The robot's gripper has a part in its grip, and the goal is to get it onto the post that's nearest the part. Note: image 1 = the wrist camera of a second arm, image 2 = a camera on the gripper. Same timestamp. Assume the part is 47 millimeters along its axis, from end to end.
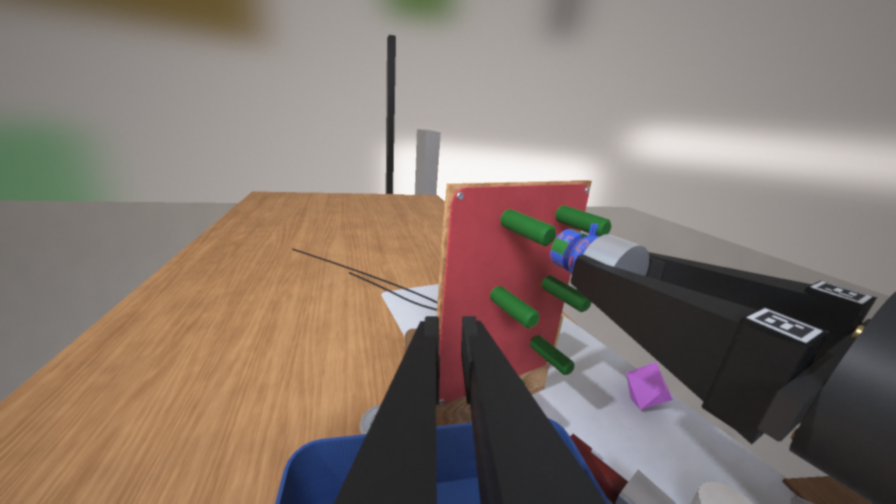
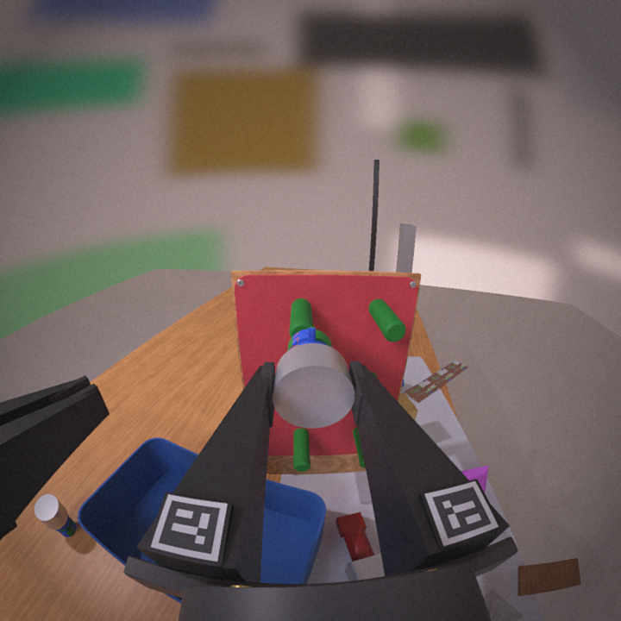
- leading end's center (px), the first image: (564, 247)
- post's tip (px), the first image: (549, 236)
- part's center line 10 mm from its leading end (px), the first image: (576, 252)
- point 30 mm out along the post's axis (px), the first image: (585, 252)
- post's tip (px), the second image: (301, 334)
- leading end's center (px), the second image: (310, 348)
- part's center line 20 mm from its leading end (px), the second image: (311, 367)
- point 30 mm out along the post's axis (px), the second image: (302, 359)
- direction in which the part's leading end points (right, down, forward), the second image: [-0.04, -0.36, 0.93]
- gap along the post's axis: 10.0 mm
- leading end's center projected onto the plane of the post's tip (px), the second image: (309, 340)
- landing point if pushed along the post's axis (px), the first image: (553, 242)

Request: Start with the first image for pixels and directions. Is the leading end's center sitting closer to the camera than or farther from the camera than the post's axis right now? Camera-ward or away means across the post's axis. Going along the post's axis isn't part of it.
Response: farther

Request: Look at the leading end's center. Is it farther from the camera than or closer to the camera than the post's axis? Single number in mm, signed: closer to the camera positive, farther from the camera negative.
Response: -6.2

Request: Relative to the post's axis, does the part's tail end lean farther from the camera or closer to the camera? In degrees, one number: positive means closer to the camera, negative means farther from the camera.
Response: 0
